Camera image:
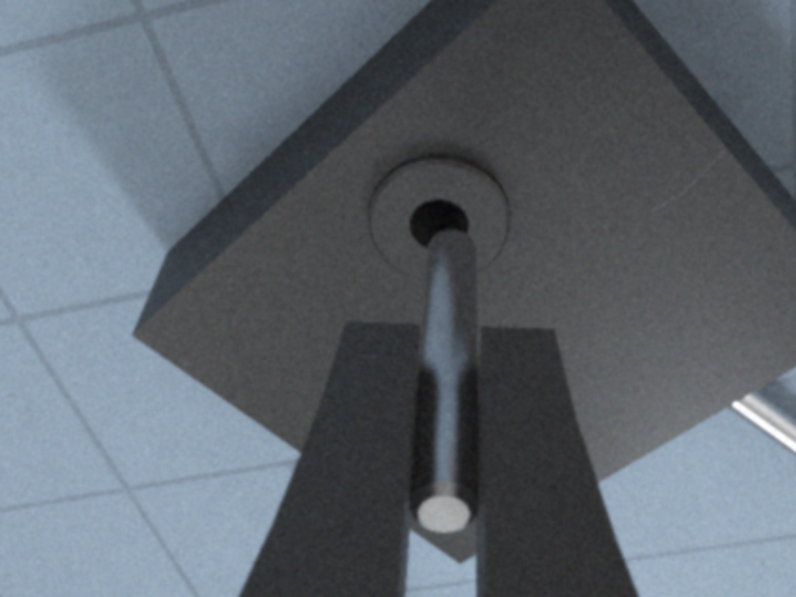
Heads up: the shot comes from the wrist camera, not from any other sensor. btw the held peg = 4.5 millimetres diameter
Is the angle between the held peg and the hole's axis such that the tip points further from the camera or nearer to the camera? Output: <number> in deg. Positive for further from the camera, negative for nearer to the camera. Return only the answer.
+3
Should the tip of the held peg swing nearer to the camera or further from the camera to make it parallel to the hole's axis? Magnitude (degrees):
3° nearer
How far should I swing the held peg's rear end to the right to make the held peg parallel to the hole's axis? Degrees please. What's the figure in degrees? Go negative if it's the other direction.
0
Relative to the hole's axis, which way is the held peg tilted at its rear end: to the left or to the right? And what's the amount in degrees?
0°
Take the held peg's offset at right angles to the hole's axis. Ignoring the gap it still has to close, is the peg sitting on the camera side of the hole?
Yes
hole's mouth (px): (439, 225)
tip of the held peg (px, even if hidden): (452, 248)
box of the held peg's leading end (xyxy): [434, 232, 469, 263]
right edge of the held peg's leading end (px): (469, 248)
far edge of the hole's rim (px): (438, 250)
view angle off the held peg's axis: 29°
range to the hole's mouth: 9.9 cm
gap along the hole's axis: 9.1 mm
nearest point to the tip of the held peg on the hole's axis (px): (437, 276)
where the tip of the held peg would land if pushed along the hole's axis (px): (452, 198)
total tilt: 3°
